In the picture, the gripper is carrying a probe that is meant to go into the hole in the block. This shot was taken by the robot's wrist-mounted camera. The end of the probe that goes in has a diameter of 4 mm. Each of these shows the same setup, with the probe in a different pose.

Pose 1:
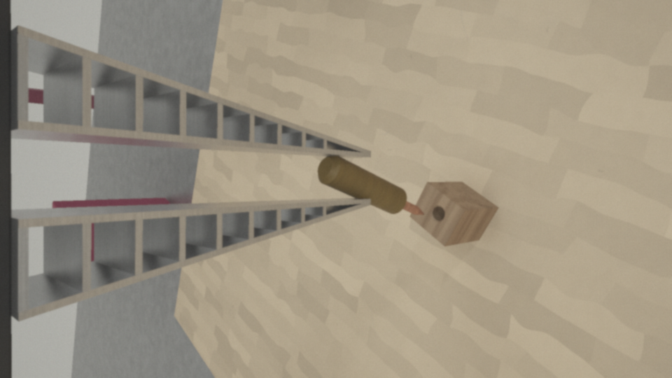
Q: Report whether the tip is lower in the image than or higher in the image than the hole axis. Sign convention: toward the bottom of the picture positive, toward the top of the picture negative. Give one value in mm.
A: -0.3
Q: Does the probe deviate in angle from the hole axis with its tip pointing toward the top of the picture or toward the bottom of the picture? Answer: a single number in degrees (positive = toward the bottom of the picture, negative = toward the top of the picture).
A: 19.2

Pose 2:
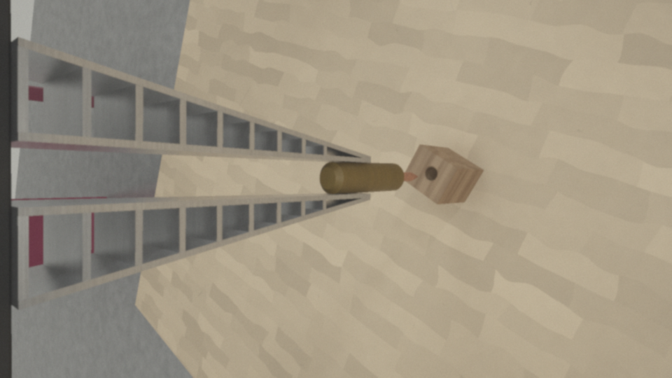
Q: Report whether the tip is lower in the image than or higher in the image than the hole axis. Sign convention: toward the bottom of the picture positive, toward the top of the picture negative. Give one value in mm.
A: 1.6
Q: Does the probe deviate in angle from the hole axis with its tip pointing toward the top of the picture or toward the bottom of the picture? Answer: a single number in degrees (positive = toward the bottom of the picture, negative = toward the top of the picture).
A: -1.1

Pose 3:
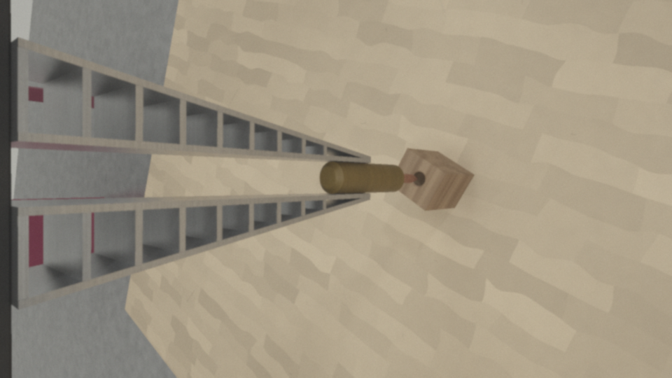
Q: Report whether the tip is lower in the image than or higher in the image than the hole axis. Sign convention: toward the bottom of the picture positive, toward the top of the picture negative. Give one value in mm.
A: 0.0
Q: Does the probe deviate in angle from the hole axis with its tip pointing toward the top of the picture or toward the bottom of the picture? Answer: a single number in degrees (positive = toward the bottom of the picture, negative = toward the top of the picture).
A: 0.0

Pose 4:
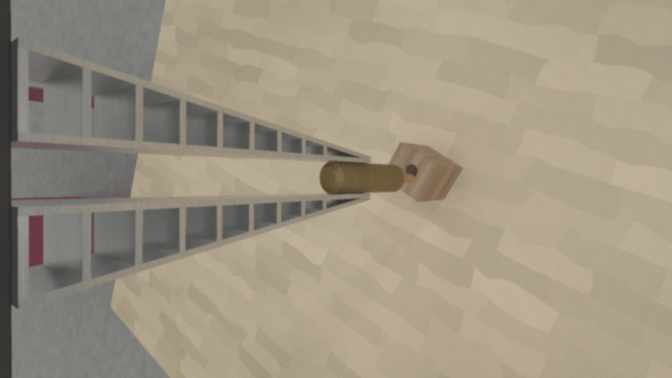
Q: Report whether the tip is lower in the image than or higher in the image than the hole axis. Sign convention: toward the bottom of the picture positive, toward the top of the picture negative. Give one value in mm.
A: 3.4
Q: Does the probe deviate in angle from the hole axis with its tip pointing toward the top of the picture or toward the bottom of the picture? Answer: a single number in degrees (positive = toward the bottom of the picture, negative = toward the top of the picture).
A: 0.1

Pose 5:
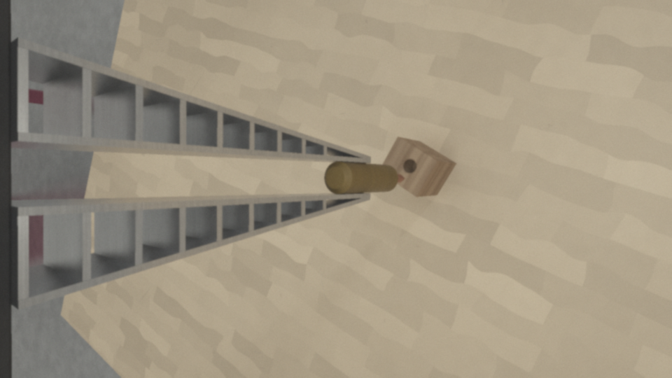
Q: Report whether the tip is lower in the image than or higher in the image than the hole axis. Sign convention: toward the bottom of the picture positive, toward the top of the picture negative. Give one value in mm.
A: 6.0
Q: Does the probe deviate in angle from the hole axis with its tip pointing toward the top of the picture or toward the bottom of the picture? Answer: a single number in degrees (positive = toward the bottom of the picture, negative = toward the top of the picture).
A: 0.0
